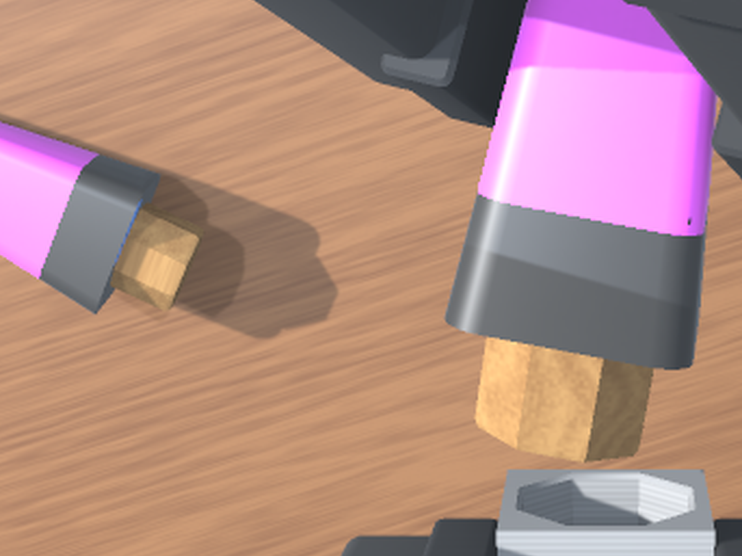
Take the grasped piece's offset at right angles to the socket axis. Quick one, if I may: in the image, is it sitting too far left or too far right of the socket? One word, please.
left

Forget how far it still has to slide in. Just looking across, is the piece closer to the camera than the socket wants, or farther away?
farther away

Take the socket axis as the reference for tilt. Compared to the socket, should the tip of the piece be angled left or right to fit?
Right.

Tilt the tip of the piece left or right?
Right

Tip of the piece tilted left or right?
Left

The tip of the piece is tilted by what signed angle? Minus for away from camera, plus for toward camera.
-4°
